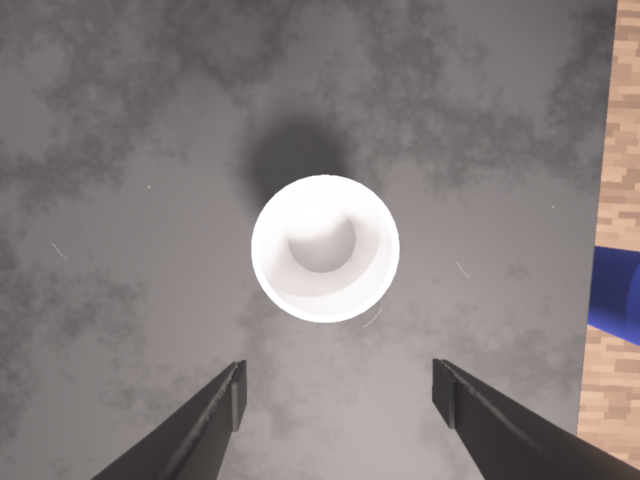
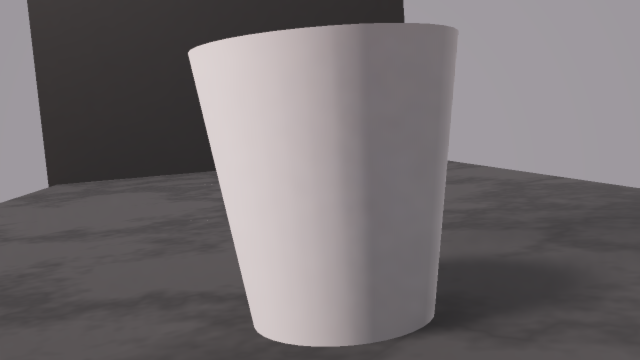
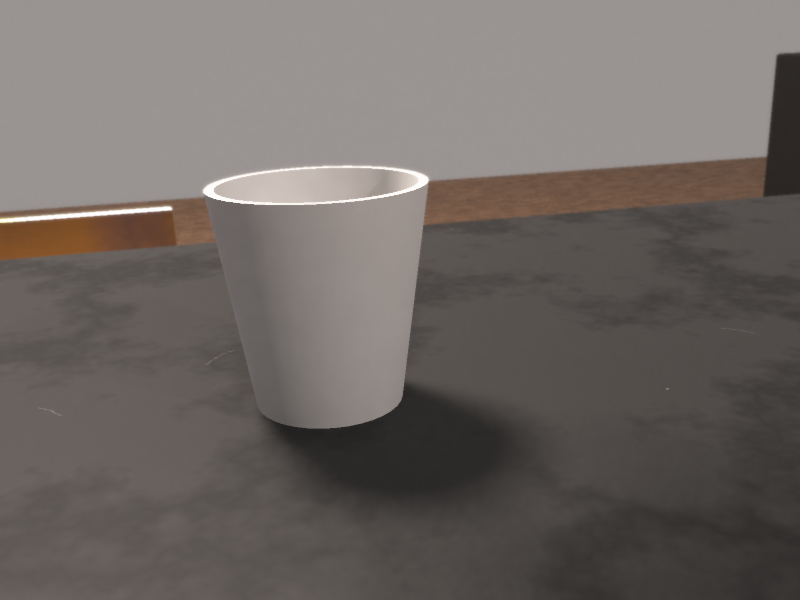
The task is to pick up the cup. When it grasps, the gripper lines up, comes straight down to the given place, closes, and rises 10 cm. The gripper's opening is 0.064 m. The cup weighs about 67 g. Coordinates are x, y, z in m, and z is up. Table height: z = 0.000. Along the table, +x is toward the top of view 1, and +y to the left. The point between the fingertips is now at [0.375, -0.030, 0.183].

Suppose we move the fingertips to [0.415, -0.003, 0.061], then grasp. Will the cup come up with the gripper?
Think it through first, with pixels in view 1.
Open fingertips: [231, 240] and [335, 239]
Their height above the table: 0.061 m
Way in: clear.
The fingers overlap it by 0.025 m from their tips.
Width at the pads: 0.007 m
Once gripped, the pads press on it about 5° from head-on.
Weight: about 67 g
Center of mass: [323, 243], 0.037 m horizontally from the middle of where it's gripped
The pads can hold that.
Answer: Yes

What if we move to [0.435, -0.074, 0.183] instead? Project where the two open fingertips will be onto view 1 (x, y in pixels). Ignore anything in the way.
[378, 207] and [566, 207]

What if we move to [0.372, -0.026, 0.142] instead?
[252, 352] and [398, 351]
